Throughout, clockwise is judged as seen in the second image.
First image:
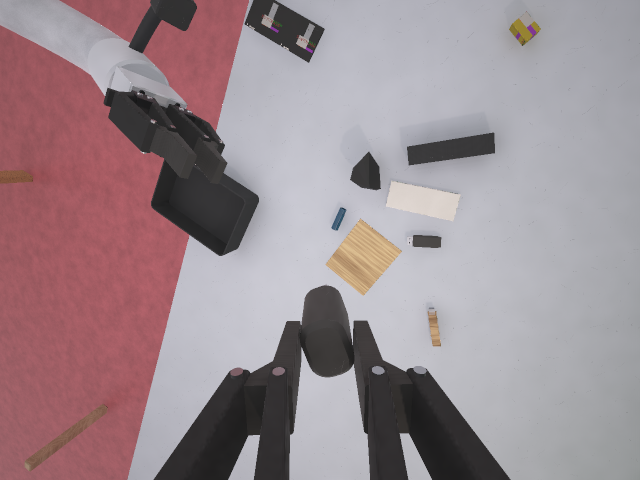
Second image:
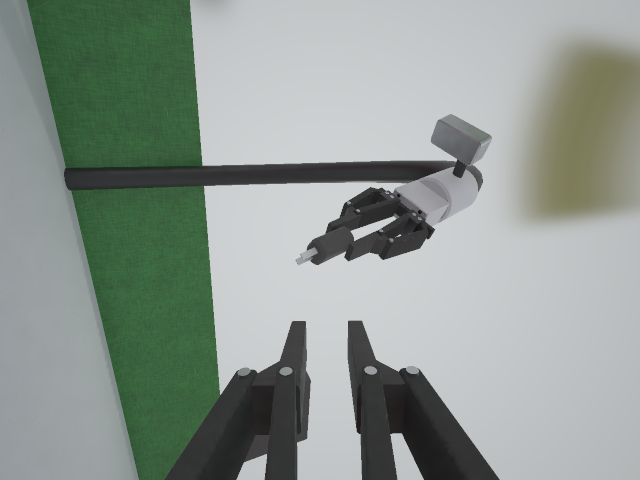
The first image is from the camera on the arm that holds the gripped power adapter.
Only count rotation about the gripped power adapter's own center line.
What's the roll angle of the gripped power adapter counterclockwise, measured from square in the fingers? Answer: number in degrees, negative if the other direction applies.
-19
